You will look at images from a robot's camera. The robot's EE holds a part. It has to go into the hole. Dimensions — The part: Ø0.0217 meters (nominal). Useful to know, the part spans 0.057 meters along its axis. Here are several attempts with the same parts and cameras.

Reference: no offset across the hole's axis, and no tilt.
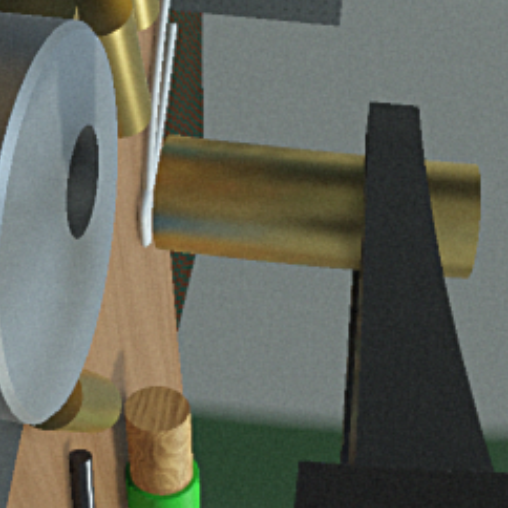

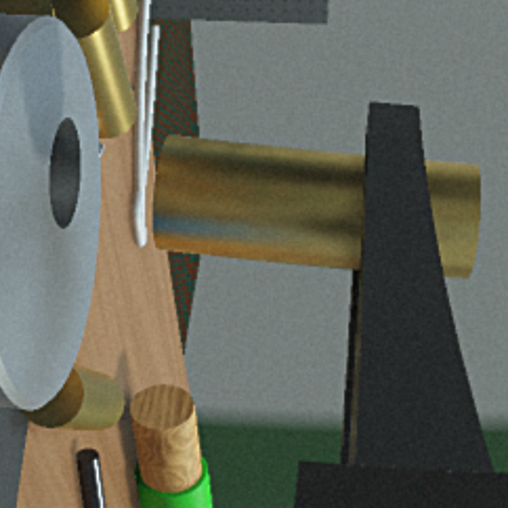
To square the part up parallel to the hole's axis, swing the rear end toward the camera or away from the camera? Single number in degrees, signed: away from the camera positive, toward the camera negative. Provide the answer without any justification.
0
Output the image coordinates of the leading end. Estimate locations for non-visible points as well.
(164, 192)
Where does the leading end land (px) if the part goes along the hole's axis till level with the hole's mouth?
(58, 185)

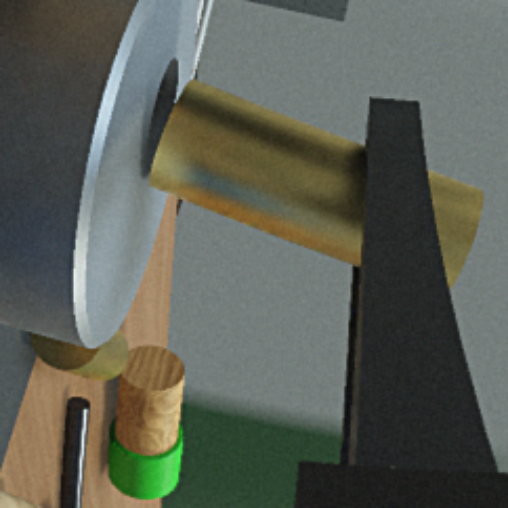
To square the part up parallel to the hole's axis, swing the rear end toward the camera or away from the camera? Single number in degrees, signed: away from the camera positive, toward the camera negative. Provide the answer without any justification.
-1
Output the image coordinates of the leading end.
(171, 132)
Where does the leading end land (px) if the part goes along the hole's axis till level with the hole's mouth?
(155, 128)

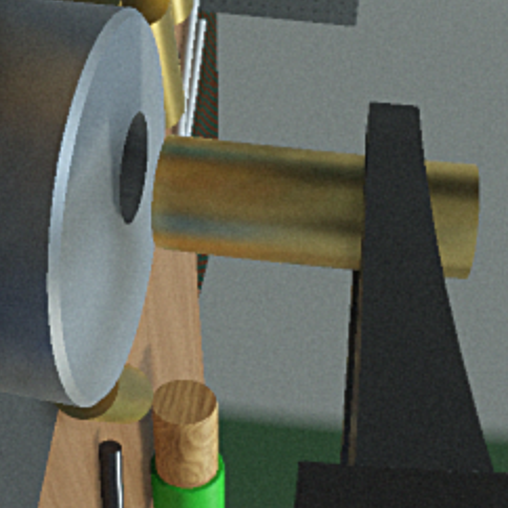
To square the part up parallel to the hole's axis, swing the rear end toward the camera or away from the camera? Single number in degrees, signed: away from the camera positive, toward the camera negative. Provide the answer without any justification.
0
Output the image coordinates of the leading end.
(164, 191)
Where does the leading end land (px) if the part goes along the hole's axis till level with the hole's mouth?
(128, 186)

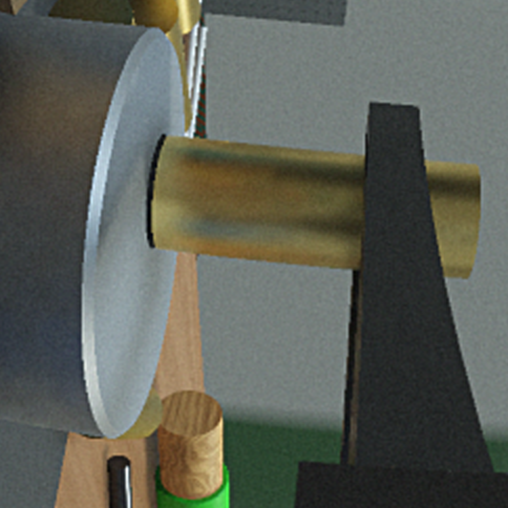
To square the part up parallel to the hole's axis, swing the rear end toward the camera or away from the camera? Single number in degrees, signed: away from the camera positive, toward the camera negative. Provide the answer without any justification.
0
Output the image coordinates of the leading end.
(164, 192)
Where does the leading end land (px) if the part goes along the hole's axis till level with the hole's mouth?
(158, 191)

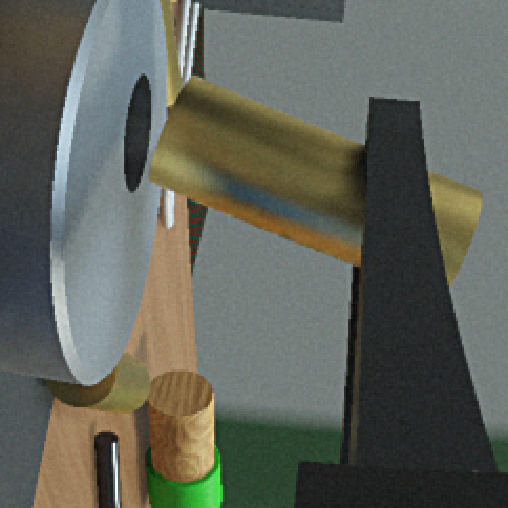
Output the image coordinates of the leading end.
(172, 128)
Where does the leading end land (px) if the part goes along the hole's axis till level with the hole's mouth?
(143, 125)

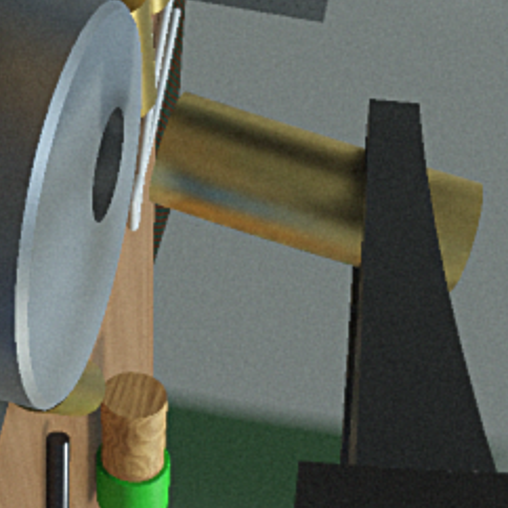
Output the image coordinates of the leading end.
(168, 146)
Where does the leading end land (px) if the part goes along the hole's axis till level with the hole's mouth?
(115, 136)

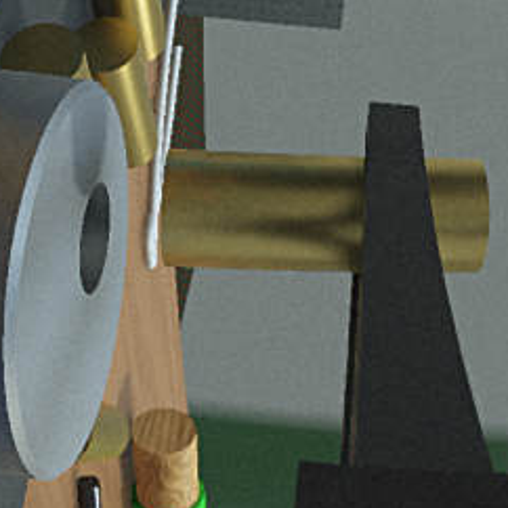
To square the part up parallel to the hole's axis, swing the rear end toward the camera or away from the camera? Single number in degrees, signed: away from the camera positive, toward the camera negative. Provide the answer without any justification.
-4
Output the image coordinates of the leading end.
(167, 207)
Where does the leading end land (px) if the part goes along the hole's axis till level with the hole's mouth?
(94, 198)
